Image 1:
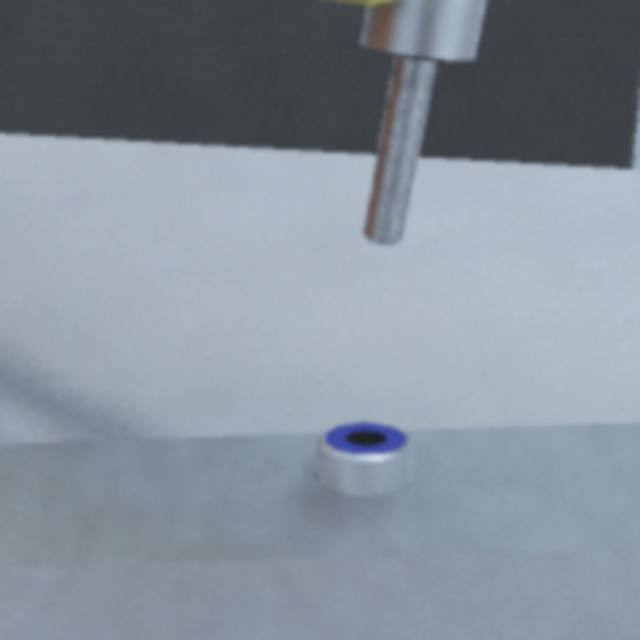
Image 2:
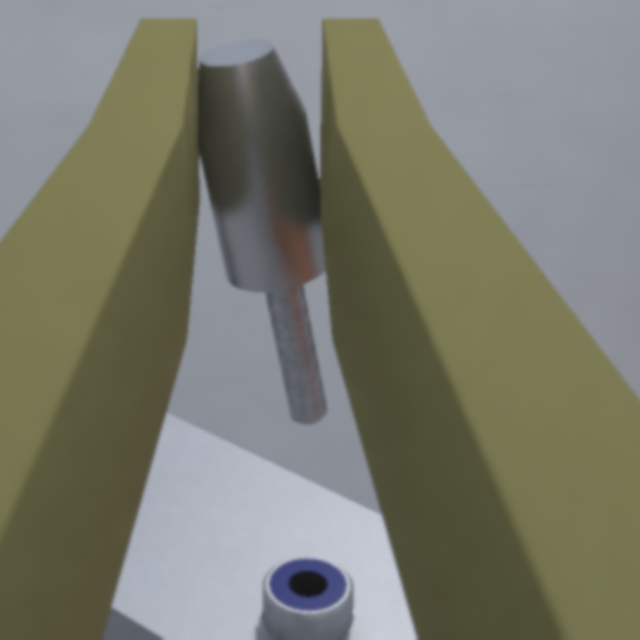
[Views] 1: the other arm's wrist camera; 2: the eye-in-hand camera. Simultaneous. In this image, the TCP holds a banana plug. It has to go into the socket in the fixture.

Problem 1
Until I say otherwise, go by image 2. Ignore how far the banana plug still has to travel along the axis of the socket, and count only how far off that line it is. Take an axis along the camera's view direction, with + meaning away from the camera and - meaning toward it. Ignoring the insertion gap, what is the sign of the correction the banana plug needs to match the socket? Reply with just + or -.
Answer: -

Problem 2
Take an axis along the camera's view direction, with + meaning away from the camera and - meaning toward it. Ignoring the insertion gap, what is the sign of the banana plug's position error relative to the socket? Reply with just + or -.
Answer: +

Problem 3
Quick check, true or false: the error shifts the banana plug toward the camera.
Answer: False

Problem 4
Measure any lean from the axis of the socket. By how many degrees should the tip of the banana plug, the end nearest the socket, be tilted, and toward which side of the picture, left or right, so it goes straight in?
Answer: 10.5° to the left

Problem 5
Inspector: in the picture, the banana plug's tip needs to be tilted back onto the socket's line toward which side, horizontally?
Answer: Left

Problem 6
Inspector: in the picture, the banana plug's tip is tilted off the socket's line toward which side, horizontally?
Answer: Right
